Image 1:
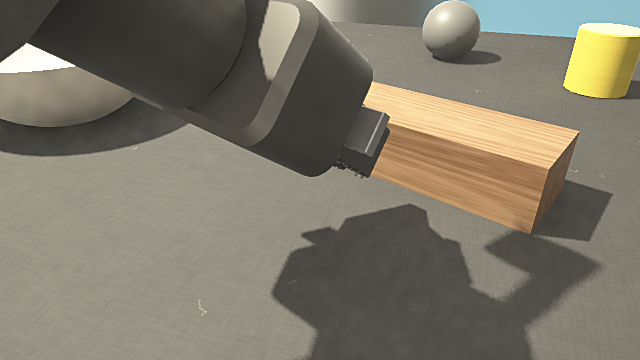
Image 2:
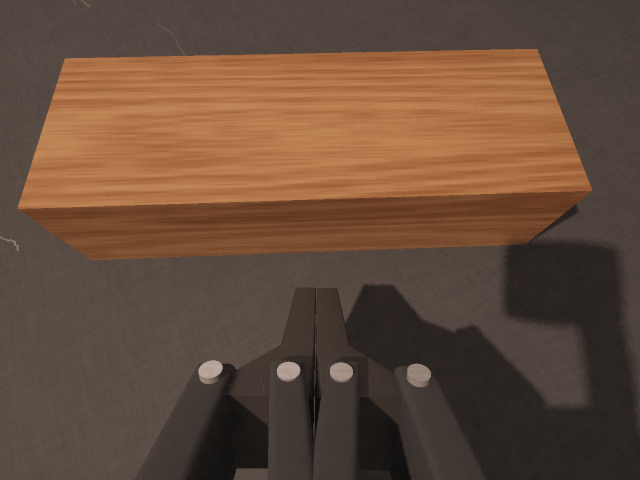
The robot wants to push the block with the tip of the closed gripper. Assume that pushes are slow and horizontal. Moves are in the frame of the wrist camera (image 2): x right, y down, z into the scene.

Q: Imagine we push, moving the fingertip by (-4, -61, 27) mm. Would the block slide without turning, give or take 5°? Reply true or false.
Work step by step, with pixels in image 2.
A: The push goes from (315, 320) to (306, 134).
In image 2, it goes mostly up.
The center of mass is at (308, 156). Projected to the push's height, it's at (308, 133).
The push's line passes through the center of mass.
Pushing up, through the center of mass, slides it with almost no turn.
Answer: true

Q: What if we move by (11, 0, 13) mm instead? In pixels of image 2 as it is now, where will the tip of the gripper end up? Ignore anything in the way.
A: (351, 311)

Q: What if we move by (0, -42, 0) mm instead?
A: (315, 174)

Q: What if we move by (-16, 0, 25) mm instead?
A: (270, 305)

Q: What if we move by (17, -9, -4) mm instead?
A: (376, 291)

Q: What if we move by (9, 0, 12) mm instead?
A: (343, 312)

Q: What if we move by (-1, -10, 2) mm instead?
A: (313, 286)

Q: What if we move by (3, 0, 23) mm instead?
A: (325, 306)
